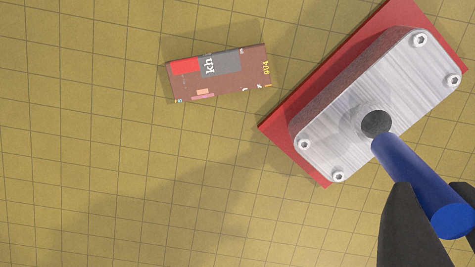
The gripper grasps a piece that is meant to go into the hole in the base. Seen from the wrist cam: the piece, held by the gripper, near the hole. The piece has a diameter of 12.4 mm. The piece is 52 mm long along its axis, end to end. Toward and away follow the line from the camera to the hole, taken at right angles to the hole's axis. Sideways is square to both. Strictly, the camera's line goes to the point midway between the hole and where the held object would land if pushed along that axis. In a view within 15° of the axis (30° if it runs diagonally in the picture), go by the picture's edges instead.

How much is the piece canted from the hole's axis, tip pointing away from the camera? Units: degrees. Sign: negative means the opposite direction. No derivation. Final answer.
2
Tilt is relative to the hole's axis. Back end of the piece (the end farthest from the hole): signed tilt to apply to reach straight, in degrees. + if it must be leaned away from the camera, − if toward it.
2°
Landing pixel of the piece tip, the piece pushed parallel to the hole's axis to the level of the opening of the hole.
(375, 135)
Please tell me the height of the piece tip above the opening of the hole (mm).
11
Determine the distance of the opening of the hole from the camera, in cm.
16.0 cm
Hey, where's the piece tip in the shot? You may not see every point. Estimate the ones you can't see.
(385, 145)
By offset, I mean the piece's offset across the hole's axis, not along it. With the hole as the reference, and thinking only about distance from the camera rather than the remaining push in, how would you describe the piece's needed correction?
Closer to the camera
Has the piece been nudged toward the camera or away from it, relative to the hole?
Away from it
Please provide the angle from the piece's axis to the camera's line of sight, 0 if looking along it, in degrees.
31
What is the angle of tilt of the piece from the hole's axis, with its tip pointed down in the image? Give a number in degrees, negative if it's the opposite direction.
-2
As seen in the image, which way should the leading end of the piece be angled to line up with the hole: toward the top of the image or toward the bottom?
bottom
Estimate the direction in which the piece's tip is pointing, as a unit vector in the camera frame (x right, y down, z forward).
[0.05, -0.37, 0.93]
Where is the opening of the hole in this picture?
(376, 124)
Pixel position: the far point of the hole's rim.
(386, 133)
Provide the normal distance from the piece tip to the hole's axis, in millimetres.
5
